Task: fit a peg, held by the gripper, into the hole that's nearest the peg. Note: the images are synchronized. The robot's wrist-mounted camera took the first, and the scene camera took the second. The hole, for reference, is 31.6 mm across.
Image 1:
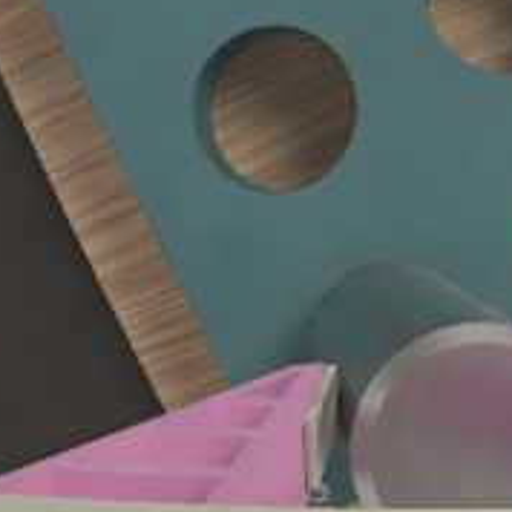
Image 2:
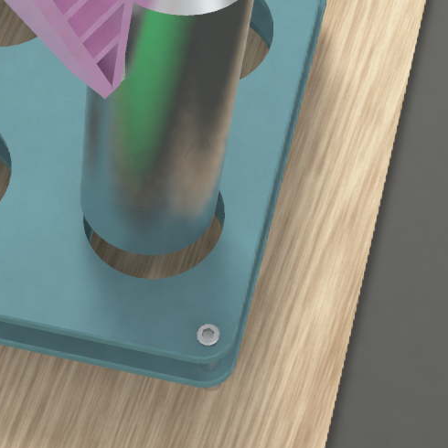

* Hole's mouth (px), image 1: x=392, y=345
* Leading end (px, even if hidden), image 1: x=390, y=341
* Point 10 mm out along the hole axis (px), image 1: x=389, y=354
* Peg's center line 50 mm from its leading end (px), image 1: x=436, y=398
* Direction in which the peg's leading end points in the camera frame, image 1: [-0.19, -0.06, 0.98]
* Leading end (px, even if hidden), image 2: x=147, y=203
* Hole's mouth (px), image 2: x=153, y=214
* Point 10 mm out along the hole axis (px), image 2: x=151, y=193
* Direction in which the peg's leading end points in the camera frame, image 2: [-0.12, 0.50, 0.86]
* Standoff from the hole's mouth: 3.9 mm
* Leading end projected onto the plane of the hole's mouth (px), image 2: x=148, y=211
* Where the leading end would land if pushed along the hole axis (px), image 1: x=392, y=338
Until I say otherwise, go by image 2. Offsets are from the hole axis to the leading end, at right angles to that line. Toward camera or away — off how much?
0.9 mm away from the camera.
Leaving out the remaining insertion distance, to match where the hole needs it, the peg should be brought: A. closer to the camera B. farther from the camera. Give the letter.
A
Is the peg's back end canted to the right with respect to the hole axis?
Yes
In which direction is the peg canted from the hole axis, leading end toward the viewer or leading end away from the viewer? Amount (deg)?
Toward, 7°
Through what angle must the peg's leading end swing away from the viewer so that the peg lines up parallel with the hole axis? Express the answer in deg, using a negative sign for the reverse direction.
7
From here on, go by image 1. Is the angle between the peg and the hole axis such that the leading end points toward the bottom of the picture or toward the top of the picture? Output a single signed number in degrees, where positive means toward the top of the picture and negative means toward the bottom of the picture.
0
